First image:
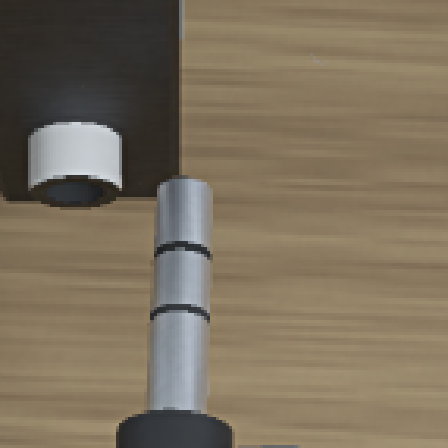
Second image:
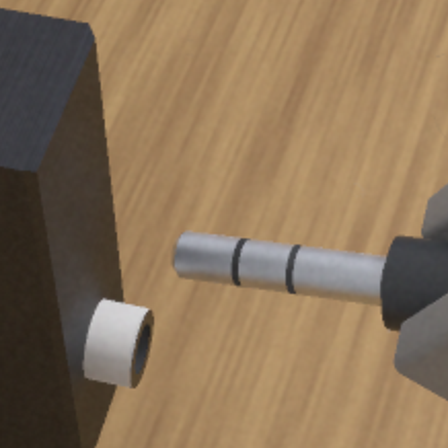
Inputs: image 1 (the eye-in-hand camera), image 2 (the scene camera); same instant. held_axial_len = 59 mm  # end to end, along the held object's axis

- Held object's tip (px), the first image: [185, 186]
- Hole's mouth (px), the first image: [75, 192]
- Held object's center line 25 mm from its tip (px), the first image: [177, 389]
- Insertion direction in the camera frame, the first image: [-0.04, -0.95, 0.29]
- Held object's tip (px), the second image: [177, 253]
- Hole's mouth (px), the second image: [142, 348]
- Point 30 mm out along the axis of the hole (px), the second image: [367, 397]
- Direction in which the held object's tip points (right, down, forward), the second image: [-0.92, -0.07, 0.39]
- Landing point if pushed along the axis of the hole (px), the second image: [166, 251]
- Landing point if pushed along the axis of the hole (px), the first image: [184, 173]
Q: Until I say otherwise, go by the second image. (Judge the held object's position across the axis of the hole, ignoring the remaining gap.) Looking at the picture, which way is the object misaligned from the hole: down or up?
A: Up
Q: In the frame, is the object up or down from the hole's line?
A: It's up from the line in the frame.
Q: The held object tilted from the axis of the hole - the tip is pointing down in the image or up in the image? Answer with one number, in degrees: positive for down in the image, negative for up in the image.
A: 3
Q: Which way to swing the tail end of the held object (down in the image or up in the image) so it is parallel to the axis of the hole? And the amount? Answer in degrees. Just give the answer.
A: Down, 3 deg
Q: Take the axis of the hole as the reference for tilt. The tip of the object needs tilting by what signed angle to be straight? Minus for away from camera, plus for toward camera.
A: +12°
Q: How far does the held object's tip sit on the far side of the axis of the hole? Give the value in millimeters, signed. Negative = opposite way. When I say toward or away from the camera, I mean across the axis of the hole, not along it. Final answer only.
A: 2.7
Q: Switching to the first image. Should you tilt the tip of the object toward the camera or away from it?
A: toward
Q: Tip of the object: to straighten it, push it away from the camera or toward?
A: Toward
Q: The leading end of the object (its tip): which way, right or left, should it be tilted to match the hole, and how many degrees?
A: Left, 4°
